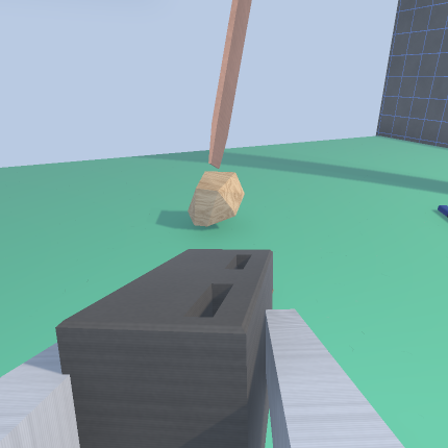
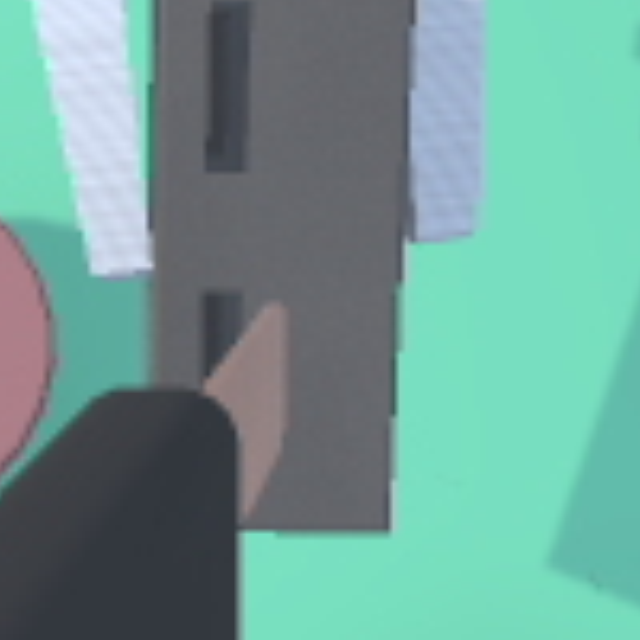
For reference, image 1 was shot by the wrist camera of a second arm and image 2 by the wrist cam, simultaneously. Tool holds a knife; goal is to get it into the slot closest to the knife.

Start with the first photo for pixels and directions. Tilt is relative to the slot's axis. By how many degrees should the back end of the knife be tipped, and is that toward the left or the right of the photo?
12°, toward the left.
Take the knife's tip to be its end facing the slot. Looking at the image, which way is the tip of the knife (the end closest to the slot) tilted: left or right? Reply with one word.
left
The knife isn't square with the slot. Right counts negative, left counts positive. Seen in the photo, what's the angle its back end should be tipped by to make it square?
12°
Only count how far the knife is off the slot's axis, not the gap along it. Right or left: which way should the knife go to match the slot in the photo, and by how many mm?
Right, 5.5 mm
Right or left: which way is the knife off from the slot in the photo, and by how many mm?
Left, 5.5 mm
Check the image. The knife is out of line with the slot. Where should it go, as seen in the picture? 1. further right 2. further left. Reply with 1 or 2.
1
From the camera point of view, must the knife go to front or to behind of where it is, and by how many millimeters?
To behind, 3.4 mm
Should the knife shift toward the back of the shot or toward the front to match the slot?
Toward the back
